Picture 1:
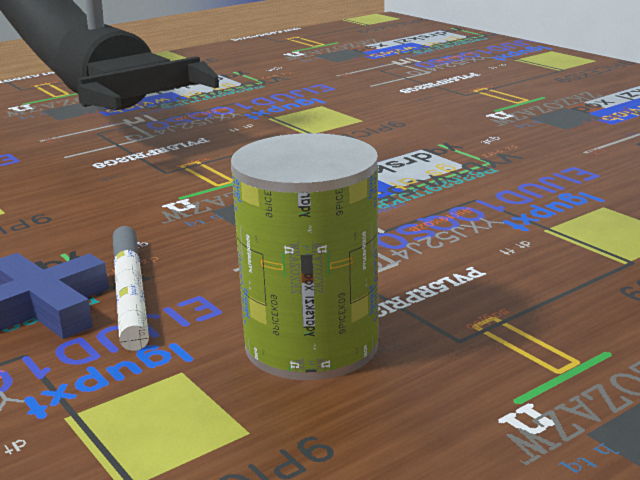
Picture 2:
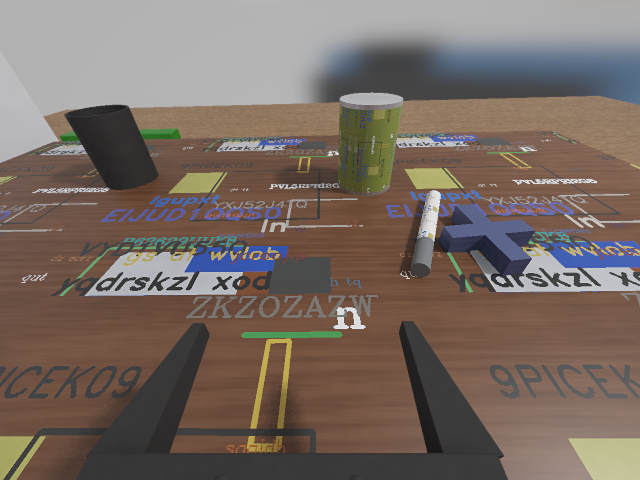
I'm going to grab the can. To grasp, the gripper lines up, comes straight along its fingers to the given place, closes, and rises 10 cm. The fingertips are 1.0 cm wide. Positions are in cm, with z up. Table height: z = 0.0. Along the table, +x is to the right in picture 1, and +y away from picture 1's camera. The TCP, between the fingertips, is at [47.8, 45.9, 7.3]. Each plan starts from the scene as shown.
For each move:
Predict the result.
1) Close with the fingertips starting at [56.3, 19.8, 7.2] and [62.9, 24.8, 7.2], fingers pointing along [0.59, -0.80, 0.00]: A finger hits the can on the way in.
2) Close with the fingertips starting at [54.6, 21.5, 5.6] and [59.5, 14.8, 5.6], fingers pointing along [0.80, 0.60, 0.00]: It slips out as the fingers close.
